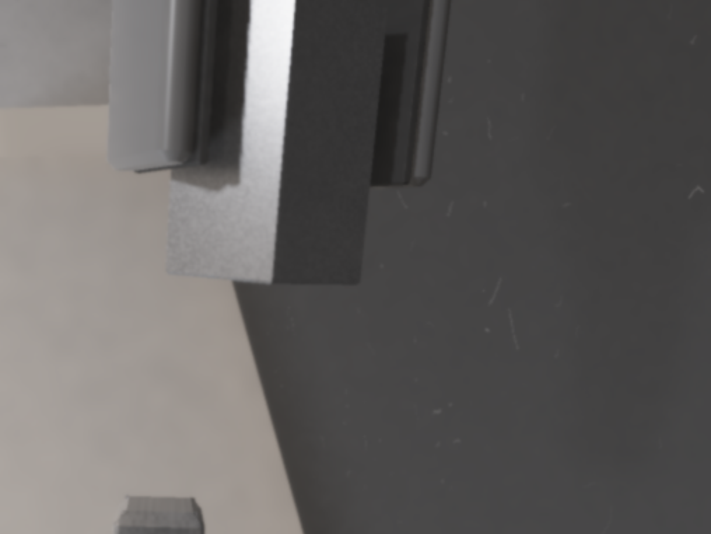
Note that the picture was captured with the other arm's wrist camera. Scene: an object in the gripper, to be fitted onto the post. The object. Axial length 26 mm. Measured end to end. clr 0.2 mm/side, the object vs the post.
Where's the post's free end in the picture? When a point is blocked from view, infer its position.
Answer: [159, 503]
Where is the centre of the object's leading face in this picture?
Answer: [256, 276]
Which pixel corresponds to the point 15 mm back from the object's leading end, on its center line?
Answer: [266, 133]
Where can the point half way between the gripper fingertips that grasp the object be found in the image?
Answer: [266, 178]
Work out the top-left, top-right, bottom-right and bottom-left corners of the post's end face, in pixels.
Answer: [125, 494], [194, 496], [197, 513], [121, 511]
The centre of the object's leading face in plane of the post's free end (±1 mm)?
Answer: no
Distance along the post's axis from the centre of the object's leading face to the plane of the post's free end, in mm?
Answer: 25.1 mm
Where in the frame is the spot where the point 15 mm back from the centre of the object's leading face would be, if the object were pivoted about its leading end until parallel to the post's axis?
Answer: [261, 138]
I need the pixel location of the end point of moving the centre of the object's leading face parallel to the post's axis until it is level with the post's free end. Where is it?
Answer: [247, 505]
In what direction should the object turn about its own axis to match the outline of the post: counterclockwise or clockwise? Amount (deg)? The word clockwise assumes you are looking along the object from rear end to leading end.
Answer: 0°
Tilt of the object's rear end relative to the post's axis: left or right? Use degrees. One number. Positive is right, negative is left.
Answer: +2
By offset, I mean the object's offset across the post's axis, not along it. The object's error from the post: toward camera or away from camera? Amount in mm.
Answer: Away from camera, 1.2 mm.
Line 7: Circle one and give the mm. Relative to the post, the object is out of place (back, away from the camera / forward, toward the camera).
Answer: Back, away from the camera, 1.2 mm
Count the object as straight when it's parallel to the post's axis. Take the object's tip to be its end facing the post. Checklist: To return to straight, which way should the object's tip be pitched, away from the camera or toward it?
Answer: The tip should be pitched 9° toward the camera.
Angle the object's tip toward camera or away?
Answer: toward
